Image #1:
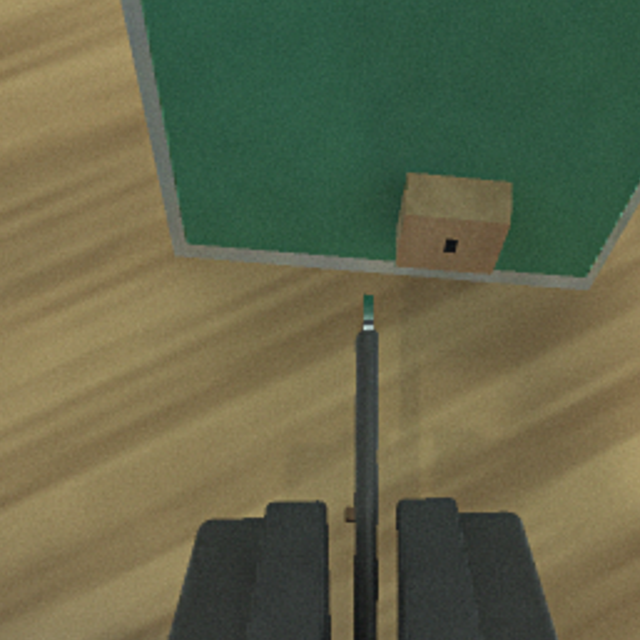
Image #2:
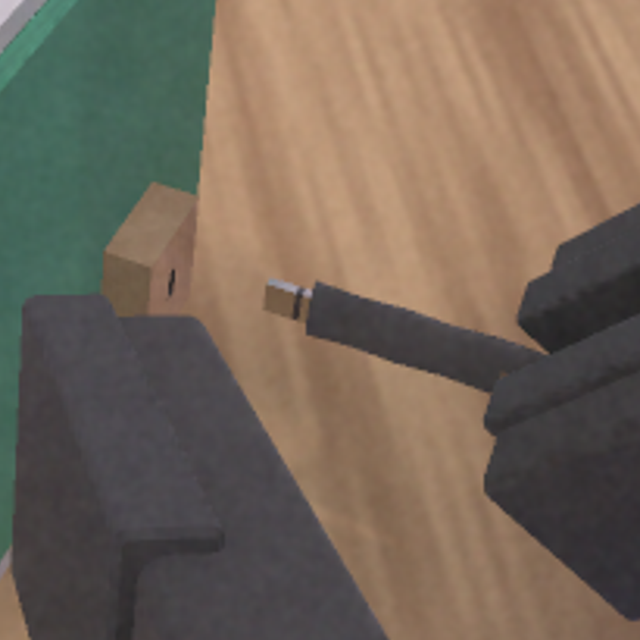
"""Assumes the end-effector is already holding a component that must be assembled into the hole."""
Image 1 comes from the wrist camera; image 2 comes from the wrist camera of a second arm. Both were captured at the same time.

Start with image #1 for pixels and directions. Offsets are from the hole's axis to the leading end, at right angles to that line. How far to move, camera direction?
15.1 mm away from the camera.
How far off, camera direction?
15.1 mm too close to the camera.
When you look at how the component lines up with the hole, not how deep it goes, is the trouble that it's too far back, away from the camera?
No
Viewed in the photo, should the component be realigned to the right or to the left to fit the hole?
Right
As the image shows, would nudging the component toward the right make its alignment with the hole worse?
No
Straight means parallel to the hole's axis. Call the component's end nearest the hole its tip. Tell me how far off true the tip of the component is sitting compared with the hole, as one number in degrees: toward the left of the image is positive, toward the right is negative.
3°
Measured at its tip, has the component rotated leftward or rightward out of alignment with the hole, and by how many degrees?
Leftward, 3°
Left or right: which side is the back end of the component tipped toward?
Right
